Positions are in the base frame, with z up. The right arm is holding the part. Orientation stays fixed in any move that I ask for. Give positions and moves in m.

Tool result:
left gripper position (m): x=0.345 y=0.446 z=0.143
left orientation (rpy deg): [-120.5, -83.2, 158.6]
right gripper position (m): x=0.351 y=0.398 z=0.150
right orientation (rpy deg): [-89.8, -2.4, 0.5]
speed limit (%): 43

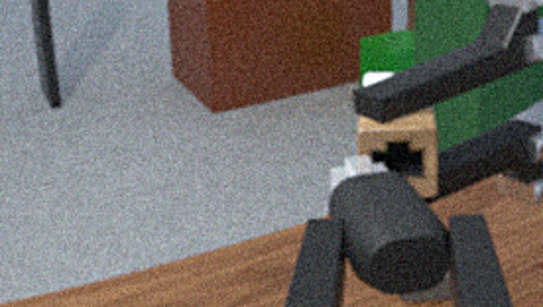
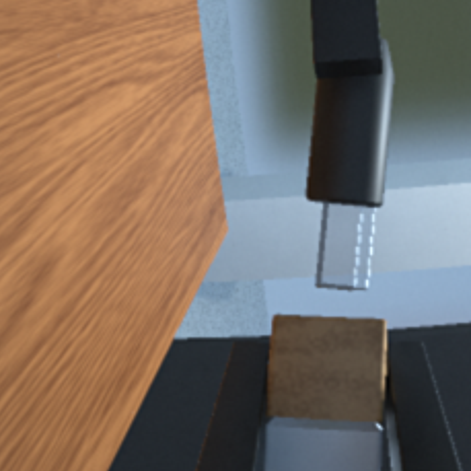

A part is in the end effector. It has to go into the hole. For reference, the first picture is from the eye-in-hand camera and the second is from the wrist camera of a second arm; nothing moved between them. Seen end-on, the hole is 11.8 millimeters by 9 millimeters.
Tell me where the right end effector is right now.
x=0.351 y=0.398 z=0.150
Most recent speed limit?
43%
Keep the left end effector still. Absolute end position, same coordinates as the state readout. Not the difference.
x=0.345 y=0.446 z=0.143
